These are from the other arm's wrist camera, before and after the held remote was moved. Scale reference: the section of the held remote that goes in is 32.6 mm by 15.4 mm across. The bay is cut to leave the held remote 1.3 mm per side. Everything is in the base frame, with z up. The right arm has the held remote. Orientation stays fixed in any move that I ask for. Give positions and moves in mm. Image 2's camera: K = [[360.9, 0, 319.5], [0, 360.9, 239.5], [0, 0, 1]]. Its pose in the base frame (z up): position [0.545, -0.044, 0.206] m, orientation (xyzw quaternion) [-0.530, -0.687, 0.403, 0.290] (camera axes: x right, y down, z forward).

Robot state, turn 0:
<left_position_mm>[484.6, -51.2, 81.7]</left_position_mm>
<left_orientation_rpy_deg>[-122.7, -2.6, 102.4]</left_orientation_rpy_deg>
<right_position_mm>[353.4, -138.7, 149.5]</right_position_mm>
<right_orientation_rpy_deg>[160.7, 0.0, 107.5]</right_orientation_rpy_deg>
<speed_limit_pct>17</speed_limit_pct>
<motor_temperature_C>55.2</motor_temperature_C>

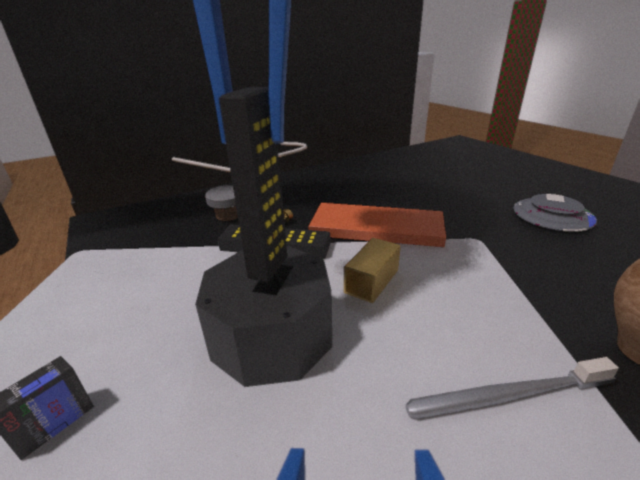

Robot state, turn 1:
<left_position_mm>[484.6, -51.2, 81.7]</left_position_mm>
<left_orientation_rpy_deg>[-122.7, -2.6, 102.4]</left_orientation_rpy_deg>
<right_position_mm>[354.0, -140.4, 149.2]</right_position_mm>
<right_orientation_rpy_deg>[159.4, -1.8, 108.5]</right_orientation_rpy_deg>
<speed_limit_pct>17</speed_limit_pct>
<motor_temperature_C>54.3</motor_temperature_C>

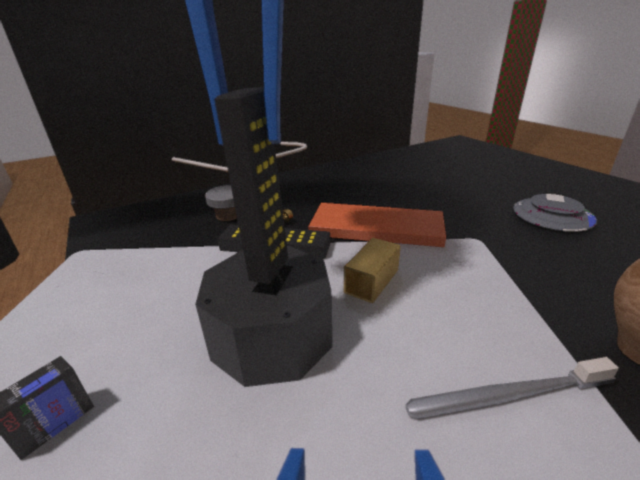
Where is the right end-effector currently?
[354.0, -140.4, 149.2]
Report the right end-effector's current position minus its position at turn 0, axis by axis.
[0.6, -1.7, -0.3]
